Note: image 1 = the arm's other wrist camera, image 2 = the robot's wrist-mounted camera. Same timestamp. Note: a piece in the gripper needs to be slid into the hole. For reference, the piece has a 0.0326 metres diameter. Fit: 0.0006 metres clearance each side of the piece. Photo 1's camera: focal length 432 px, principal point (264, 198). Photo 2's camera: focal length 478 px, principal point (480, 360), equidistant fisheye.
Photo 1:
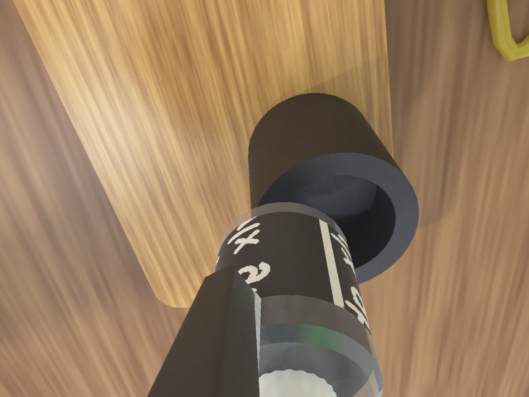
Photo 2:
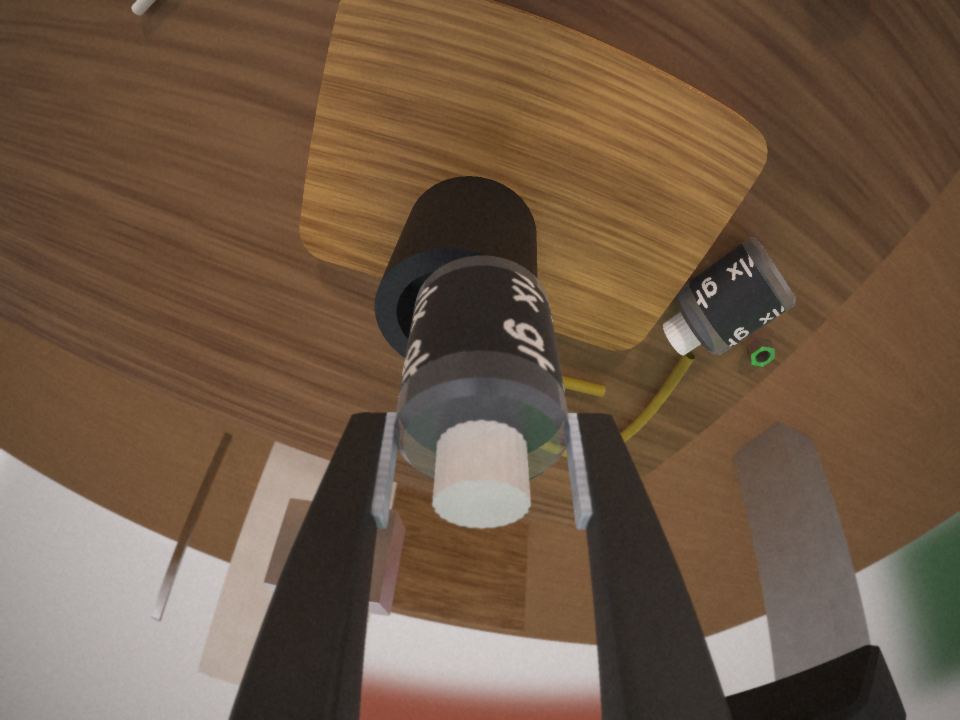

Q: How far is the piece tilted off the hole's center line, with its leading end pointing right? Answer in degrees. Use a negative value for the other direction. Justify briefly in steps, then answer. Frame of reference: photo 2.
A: Leading end at (482, 308)
50 mm back along its center line: (481, 485)
If it were straight, that would be at (459, 489)
The difference has a component of 20.9 px right
At about 5.78 px/mm, that's 20.9 / 5.78 = 3.6 mm
Its rear end leans asin(3.6 / 50) = 4° that way, so its leading end points left
So: -4
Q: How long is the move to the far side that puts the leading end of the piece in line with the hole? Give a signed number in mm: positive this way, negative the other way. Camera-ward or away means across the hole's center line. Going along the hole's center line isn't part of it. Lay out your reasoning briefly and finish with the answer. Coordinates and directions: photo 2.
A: Photo 2: leading end at (482, 308), hole at (454, 319)
Photo 1: leading end at (283, 253), hole at (335, 228)
Let g be the gap along the axis, d the offset away from photo 2's camera, and s the offset to the right in photo 2
s ≈ 6.6 mm
In photo 2 it looks -3.8 mm out along the axis: 0.65 g + 0.76 d - 0.03 s = -3.8
In photo 1 it looks -14.7 mm across the axis (right is positive): 1.0 d - 0.05 s = -14.7
Solving: g = 11.3 mm, d = -14.4 mm
So: 14.4
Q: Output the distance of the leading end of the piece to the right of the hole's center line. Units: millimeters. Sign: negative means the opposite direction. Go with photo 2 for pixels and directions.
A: 6.6
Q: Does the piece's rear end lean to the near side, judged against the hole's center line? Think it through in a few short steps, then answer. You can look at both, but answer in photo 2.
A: If it were straight, the piece would be seen about 39° from end-on
It's seen about 37° from end-on
Its rear end leans 39 - 37 = 2° to the near side, so its leading end points to the far side
So: yes
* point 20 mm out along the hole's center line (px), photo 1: (352, 276)
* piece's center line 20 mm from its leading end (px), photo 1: (285, 309)
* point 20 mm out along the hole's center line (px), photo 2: (445, 370)
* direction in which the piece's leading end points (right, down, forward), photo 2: [0.01, -0.68, 0.74]
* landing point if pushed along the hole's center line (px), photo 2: (485, 282)
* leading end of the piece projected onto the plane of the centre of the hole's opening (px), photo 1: (279, 228)
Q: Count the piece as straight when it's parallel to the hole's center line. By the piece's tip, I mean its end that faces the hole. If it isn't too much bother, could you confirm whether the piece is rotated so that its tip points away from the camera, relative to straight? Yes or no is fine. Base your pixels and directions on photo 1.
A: Yes
